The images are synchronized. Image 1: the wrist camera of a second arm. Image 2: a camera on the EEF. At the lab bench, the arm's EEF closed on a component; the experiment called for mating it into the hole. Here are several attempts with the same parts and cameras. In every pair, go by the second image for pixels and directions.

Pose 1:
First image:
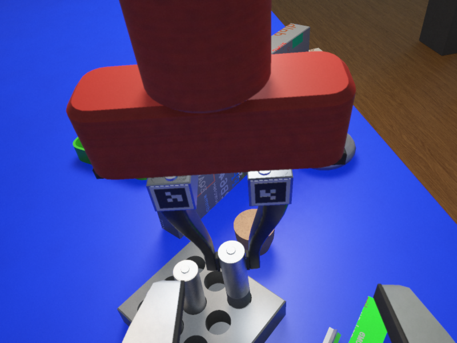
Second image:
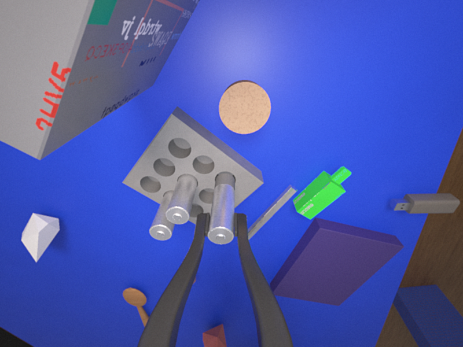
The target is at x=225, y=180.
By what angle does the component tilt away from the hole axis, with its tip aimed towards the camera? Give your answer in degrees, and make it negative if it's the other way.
2
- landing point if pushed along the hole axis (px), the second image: x=225, y=180
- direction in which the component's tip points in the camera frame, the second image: [0.03, -0.58, 0.82]
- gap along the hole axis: 0.4 mm

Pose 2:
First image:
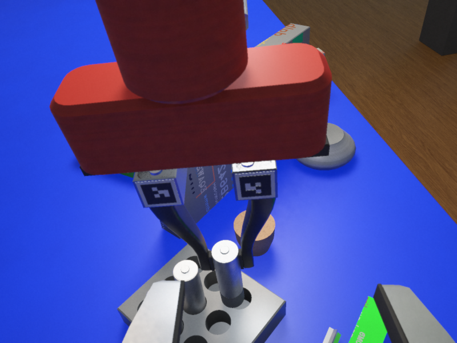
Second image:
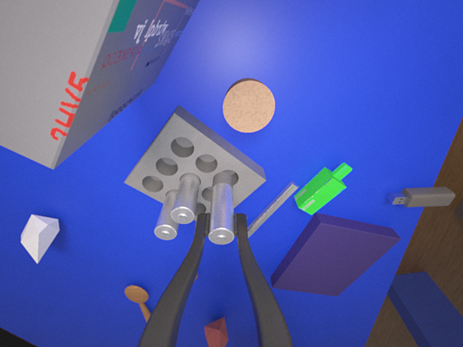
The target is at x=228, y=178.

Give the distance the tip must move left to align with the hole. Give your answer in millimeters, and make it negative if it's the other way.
-3.9

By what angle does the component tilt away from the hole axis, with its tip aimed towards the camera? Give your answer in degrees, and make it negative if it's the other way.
3
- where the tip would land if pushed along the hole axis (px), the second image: x=222, y=178
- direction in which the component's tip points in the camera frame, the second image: [-0.02, -0.61, 0.79]
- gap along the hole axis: 1.2 mm

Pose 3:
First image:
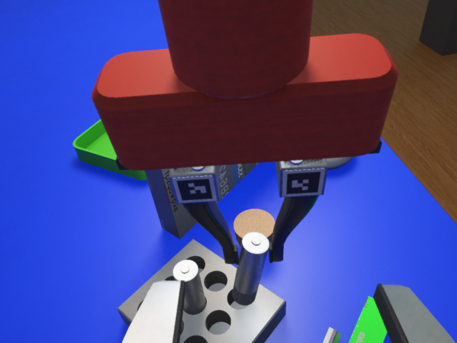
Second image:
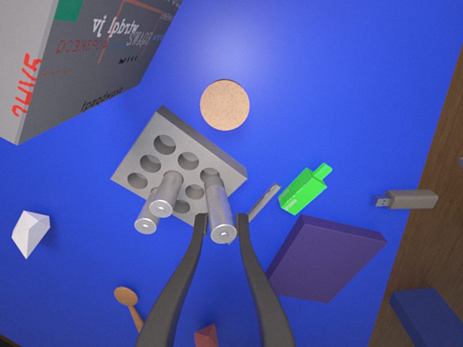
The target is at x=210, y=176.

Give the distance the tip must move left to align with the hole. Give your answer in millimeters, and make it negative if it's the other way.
3.5

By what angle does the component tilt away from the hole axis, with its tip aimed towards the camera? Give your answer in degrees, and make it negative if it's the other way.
-2
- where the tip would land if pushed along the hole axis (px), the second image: x=214, y=178
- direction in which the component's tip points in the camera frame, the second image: [-0.18, -0.51, 0.84]
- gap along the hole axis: 6.9 mm

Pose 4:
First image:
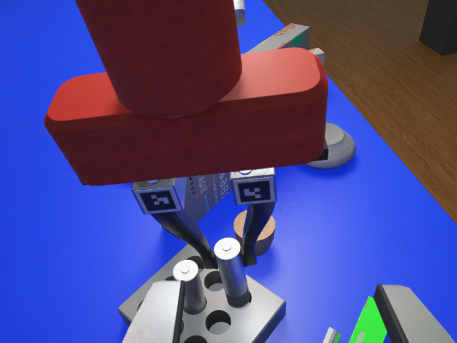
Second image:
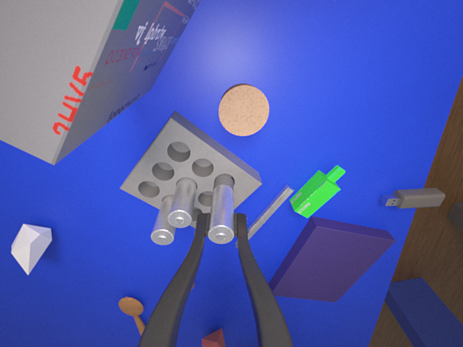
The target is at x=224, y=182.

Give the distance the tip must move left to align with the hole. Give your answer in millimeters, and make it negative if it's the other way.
-0.5

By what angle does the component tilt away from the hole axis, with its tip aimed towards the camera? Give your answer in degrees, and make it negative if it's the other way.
0
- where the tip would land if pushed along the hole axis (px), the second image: x=223, y=182
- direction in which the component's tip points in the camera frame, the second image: [0.00, -0.53, 0.85]
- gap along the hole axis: 0.7 mm

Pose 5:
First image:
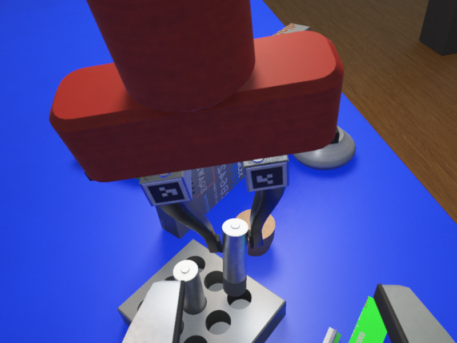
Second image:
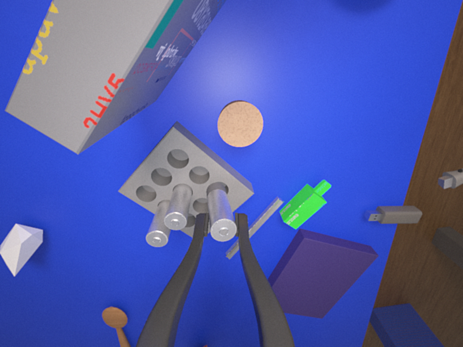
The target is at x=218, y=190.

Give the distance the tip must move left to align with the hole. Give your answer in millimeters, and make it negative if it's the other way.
-2.2

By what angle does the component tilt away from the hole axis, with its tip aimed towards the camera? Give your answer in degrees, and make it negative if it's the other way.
-7
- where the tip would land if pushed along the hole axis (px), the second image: x=215, y=186
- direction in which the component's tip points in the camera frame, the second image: [-0.15, -0.35, 0.92]
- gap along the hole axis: 6.6 mm

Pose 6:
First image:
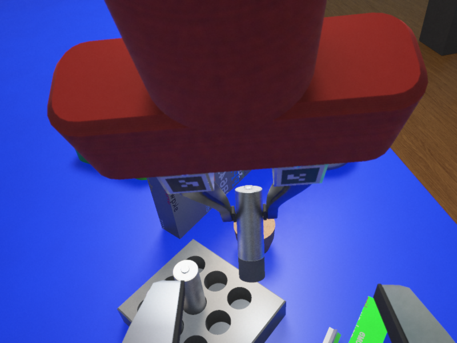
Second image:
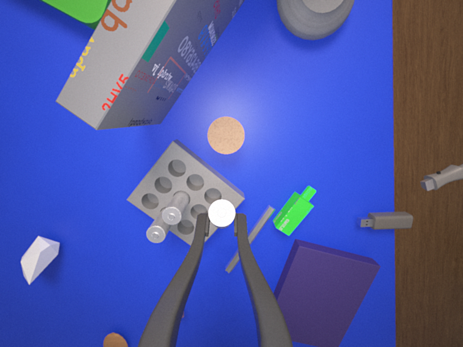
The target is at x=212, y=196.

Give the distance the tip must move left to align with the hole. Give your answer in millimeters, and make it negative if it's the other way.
9.7

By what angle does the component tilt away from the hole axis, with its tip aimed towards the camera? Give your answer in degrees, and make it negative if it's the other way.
-30
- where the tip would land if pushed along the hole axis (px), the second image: x=223, y=202
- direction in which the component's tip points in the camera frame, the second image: [-0.04, 0.27, 0.96]
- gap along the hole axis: 31.9 mm
